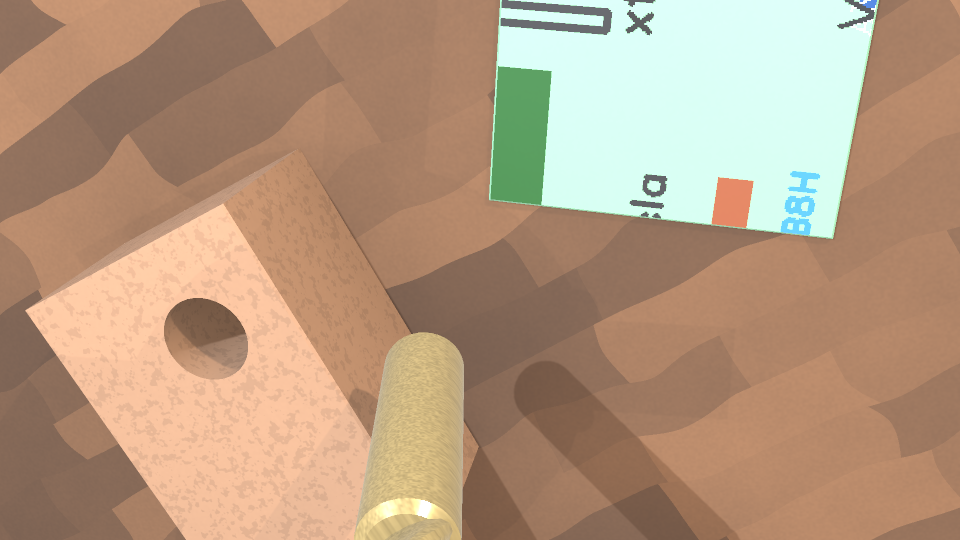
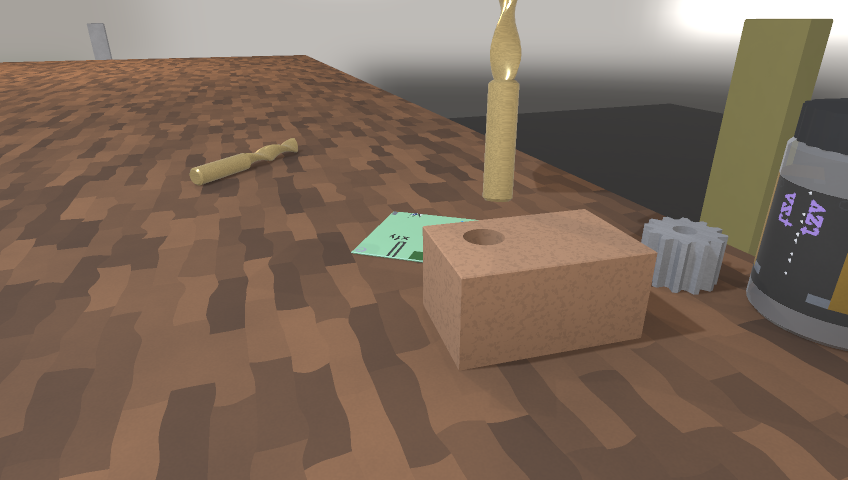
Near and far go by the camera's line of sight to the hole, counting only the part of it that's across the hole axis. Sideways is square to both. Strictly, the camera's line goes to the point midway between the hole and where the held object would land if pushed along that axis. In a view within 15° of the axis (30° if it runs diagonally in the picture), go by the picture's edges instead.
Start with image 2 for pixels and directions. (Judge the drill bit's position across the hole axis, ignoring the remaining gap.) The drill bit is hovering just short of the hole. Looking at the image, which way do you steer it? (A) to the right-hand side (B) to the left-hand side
B
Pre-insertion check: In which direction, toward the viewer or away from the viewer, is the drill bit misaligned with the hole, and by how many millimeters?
Away from the viewer, 37.7 mm
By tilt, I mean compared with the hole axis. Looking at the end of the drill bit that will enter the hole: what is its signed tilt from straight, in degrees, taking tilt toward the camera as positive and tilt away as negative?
12°
